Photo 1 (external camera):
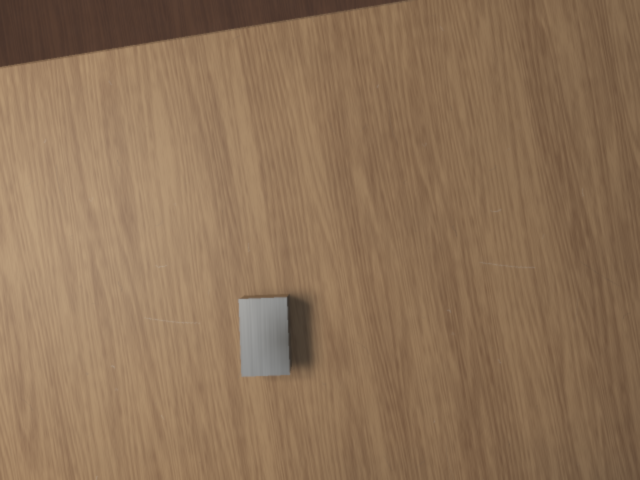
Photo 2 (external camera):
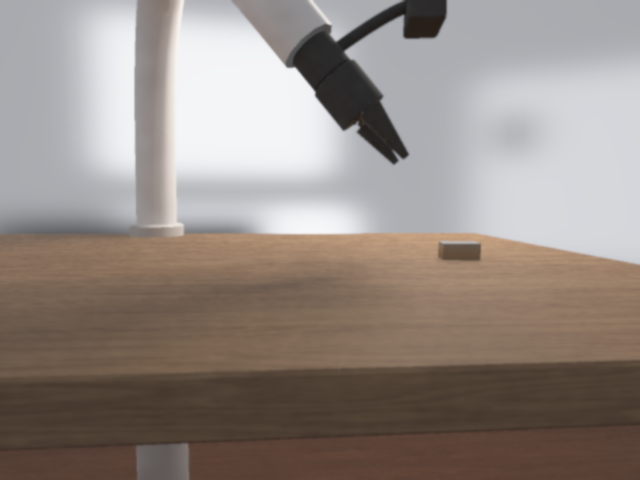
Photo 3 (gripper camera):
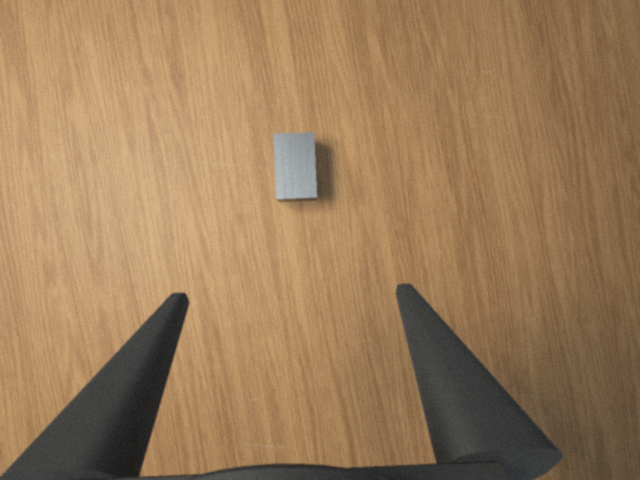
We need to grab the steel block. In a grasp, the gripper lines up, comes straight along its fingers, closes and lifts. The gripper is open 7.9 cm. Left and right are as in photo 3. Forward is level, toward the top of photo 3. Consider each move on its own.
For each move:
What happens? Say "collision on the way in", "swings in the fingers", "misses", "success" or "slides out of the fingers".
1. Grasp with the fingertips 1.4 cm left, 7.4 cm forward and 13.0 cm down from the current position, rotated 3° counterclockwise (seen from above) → collision on the way in
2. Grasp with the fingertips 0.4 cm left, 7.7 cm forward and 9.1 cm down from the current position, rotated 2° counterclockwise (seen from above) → slides out of the fingers
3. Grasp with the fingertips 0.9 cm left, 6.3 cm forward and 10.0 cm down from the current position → success
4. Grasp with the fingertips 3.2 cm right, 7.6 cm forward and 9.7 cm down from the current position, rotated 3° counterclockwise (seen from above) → collision on the way in
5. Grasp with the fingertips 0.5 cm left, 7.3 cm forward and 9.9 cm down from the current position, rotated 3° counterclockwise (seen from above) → success
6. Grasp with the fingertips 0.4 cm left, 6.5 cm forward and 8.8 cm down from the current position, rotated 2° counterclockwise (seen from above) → misses
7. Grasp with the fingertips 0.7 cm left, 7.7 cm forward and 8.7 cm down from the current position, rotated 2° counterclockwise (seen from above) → misses
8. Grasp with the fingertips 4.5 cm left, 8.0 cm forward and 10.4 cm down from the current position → collision on the way in
